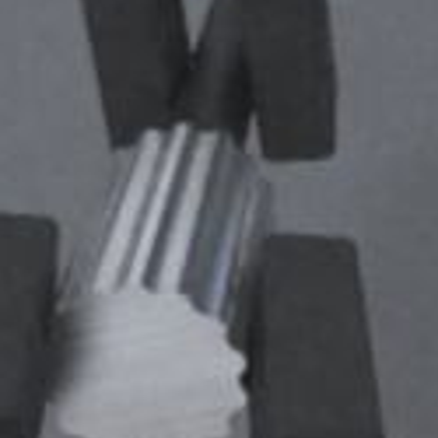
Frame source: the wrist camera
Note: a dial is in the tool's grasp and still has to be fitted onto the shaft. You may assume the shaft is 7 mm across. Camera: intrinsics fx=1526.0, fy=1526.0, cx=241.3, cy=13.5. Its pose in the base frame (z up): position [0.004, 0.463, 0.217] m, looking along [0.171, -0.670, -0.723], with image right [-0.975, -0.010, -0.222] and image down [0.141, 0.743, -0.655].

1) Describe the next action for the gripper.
It's lined up and straight, so guide it straight on.

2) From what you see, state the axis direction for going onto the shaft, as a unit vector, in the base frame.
[0.00, -0.90, -0.44]

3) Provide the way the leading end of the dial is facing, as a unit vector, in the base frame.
[0.00, -0.90, -0.44]

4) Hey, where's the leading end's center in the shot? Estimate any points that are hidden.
(187, 204)

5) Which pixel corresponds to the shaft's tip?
(201, 155)

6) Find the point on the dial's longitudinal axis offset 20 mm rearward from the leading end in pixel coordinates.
(147, 349)

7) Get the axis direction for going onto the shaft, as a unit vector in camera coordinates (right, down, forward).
[0.11, -0.38, 0.92]

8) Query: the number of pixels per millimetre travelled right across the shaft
11.7

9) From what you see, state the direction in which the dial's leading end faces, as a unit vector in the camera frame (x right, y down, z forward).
[0.11, -0.38, 0.92]

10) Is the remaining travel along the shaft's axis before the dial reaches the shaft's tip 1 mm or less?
no

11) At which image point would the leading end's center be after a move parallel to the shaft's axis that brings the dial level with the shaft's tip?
(201, 154)

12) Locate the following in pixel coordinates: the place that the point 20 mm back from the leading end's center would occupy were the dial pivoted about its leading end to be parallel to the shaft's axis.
(147, 349)
